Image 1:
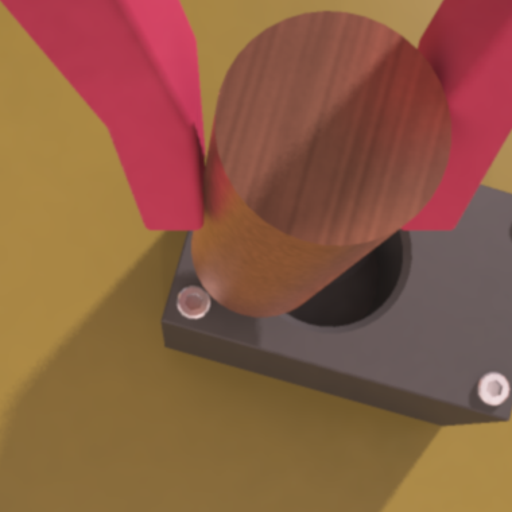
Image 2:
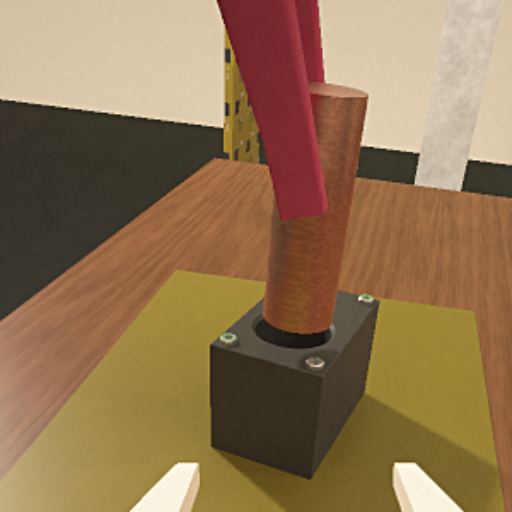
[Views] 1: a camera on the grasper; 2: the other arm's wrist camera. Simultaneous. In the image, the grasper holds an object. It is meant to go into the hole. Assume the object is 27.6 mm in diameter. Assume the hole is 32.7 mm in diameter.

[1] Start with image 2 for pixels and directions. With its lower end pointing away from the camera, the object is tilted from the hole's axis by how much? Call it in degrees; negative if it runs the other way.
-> -1

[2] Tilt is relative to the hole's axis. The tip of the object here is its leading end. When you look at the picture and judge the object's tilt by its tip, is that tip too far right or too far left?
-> The tip is too far left.

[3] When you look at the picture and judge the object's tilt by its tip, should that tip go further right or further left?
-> The tip should go further right.

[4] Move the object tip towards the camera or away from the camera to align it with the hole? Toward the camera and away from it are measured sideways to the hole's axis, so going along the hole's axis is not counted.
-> Away

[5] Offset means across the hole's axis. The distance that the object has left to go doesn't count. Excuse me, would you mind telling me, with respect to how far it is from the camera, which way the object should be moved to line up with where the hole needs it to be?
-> Farther from the camera
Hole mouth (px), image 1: [329, 250]
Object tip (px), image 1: [261, 248]
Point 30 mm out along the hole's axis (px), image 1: [355, 216]
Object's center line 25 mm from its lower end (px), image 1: [276, 223]
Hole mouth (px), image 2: [293, 327]
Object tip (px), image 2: [297, 317]
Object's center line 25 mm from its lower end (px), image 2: [305, 255]
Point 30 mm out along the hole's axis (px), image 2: [299, 260]
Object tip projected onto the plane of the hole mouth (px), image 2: [295, 346]
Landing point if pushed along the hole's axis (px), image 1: [255, 261]

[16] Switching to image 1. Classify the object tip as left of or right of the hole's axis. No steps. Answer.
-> Left
